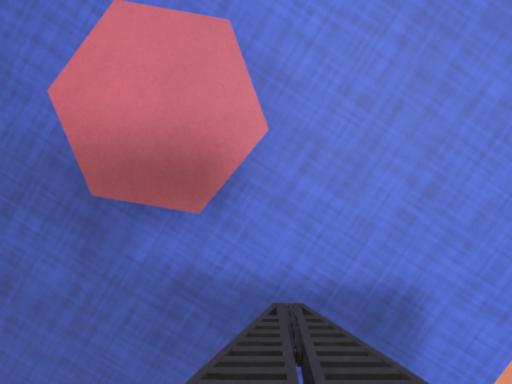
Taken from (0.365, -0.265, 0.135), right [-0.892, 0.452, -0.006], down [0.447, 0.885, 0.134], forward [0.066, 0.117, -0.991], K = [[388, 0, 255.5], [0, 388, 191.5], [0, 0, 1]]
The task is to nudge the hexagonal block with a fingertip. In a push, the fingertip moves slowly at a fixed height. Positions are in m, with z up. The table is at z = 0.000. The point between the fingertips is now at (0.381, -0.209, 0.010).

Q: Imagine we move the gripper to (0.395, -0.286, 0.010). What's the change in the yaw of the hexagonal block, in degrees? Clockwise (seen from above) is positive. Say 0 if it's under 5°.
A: 26

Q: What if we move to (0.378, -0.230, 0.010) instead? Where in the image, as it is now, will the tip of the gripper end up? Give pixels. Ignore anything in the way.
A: (269, 249)

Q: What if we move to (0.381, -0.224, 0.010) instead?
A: (268, 271)
